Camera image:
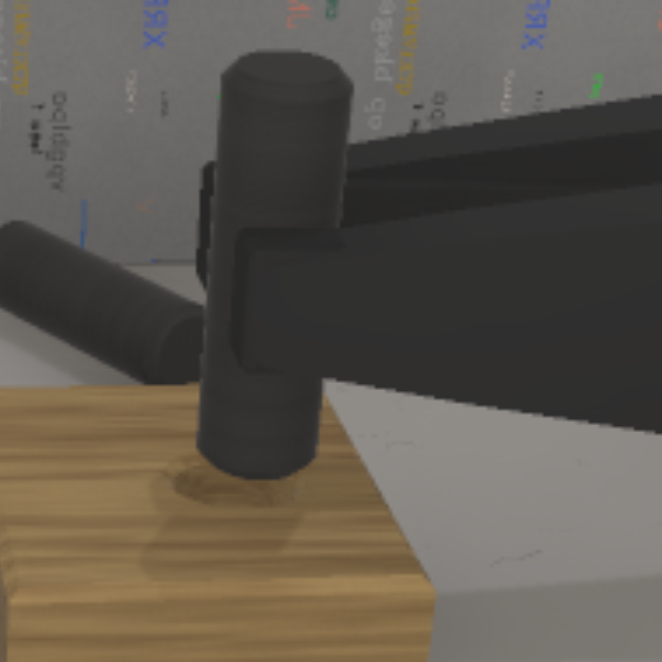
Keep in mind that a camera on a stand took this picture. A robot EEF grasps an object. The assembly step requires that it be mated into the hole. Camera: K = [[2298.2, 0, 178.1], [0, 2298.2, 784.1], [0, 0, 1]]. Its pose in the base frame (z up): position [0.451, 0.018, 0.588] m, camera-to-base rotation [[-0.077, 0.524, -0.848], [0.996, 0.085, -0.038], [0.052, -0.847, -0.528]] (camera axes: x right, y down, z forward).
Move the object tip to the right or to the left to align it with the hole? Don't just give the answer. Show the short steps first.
Lower end at (255, 458), hole at (234, 477)
Gap along the axis ≈ 3.9 mm
Pushed straight in, it lands at (252, 496)
Its miss has a component of 19.5 px to the right
Scale that way ≈ 10.43 px/mm
Offset = 19.5 / 10.43 = 1.9 mm
Final answer: Left
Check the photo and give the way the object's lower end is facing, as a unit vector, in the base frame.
[-0.05, -0.01, -1.00]
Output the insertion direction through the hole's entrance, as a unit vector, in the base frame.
[0.00, 0.00, -1.00]
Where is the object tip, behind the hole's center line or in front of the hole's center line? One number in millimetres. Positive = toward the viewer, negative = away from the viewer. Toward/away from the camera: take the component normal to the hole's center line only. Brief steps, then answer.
Lower end at (255, 458), hole at (234, 477)
Gap along the axis ≈ 3.9 mm
Pushed straight in, it lands at (252, 496)
Its miss has a component of 17.4 px toward the viewer
Scale that way ≈ 4.35 px/mm
Offset = 17.4 / 4.35 = 4.0 mm
Final answer: 4.0
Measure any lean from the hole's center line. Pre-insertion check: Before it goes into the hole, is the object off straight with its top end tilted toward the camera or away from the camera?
Its top end is tilted 3° toward the camera.
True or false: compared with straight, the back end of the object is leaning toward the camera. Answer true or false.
true
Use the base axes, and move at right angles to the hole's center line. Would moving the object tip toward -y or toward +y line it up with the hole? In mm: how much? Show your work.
Move to the right ≈ -1.9 mm, along [-0.02, 1.00, 0.00]
Move away from the viewer ≈ 4.0 mm, along [-1.00, -0.02, 0.00]
y: -1.9 × 1.0 + 4.0 × -0.02 = -2.0 mm
Final answer: -y, 2.0 mm
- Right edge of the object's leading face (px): (303, 462)
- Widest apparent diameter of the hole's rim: 122 px
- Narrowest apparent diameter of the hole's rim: 50 px
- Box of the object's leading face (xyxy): [208, 437, 303, 480]
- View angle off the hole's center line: 66°
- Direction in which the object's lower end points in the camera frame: [-0.06, 0.82, 0.57]
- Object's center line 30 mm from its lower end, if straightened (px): (279, 141)
